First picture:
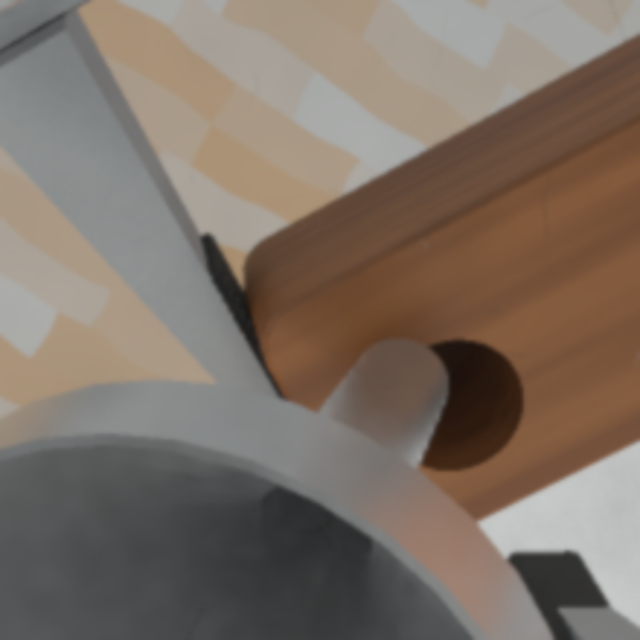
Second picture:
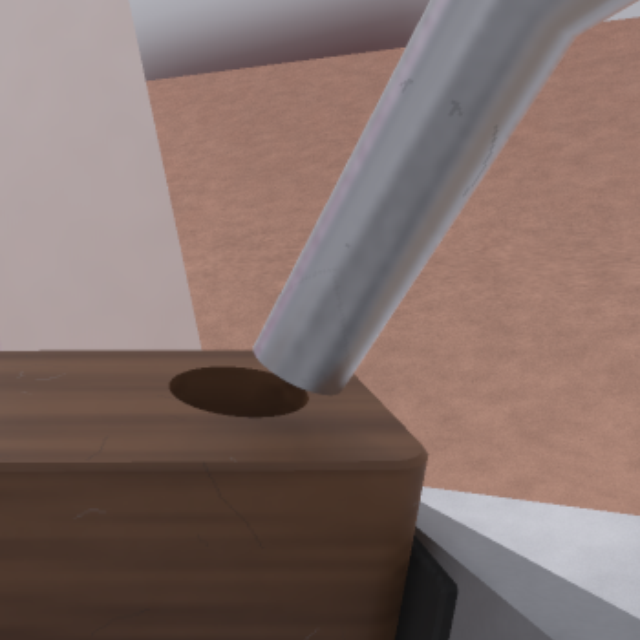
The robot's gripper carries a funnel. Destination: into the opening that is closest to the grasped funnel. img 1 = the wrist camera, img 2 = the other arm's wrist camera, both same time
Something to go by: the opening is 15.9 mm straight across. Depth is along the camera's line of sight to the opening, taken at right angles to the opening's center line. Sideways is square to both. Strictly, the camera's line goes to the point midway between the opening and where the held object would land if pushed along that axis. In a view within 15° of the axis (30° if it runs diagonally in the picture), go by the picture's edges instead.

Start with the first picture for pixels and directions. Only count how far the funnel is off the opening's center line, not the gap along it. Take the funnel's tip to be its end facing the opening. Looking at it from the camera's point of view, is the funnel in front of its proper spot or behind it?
front

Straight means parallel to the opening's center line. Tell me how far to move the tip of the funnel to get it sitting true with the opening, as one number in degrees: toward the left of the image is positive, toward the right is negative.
19°

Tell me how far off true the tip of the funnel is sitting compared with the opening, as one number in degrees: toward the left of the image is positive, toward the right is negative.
-19°

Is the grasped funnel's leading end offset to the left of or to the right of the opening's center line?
Left
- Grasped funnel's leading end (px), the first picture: (400, 383)
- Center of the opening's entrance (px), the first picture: (453, 406)
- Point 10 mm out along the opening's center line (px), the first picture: (471, 437)
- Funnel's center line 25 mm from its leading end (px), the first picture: (347, 473)
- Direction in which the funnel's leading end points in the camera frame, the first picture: [0.35, -0.40, 0.84]
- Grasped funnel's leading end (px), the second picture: (297, 367)
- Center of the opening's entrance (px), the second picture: (237, 390)
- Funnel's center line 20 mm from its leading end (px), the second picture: (393, 203)
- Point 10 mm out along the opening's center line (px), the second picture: (246, 309)
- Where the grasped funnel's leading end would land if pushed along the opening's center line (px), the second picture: (291, 416)
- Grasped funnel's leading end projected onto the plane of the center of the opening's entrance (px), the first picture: (392, 366)

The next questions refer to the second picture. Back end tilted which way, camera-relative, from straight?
Toward the camera.

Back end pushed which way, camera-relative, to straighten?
Away from the camera.
